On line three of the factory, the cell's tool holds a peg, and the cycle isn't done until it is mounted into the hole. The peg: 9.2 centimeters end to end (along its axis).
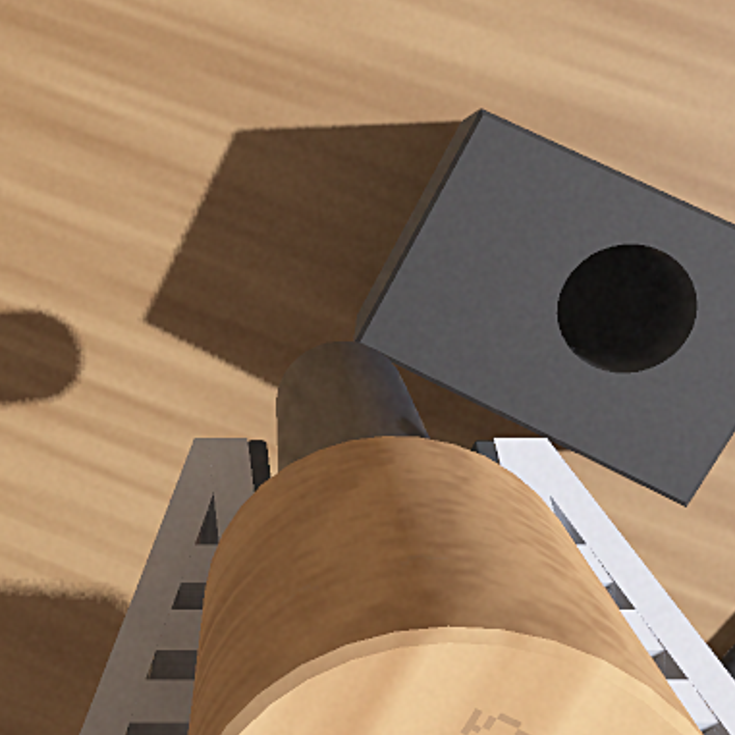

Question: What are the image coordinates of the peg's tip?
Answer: (340,403)
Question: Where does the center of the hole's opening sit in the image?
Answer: (626,309)
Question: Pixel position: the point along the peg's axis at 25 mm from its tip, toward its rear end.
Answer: (355,466)
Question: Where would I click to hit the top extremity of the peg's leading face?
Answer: (344,341)
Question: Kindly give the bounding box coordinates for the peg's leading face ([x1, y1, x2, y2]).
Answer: [276, 341, 406, 464]
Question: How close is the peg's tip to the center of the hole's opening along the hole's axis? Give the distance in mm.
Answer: Unclear when looking along the axis: probably 1 to 19 mm. A look from the side would settle it.
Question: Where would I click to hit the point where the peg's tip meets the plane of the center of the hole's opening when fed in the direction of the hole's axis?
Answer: (343,382)
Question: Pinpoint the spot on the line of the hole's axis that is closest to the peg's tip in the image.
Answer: (654,323)
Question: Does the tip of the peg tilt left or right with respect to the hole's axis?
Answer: left
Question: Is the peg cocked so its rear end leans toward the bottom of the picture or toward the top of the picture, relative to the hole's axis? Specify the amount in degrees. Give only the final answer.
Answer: 4° down
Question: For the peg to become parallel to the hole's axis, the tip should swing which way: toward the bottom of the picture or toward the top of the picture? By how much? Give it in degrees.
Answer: 4° down
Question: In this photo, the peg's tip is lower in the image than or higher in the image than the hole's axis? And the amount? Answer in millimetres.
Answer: 9.4 mm lower
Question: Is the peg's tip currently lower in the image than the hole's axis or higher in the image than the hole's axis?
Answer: lower
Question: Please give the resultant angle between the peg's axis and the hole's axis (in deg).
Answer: 6
